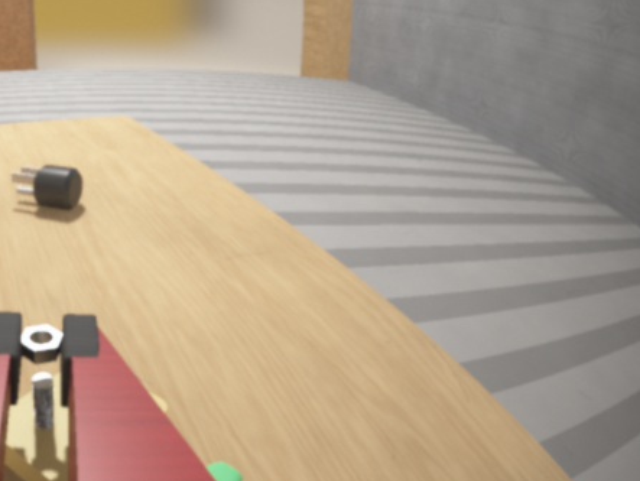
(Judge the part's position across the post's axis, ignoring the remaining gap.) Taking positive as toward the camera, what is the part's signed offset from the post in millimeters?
-2.4 mm
